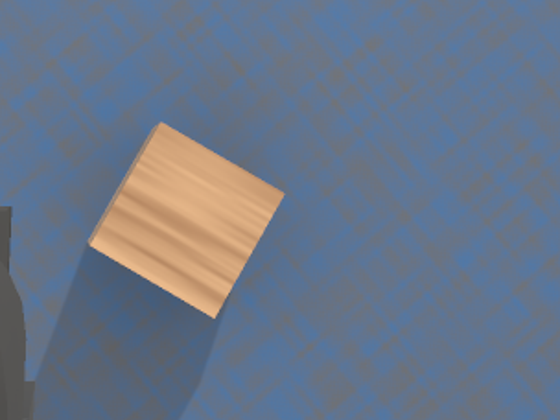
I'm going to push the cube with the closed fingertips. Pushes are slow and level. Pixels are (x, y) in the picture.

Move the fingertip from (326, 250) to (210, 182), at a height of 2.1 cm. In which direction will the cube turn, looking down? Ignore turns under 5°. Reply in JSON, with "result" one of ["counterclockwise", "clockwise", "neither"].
{"result": "counterclockwise"}
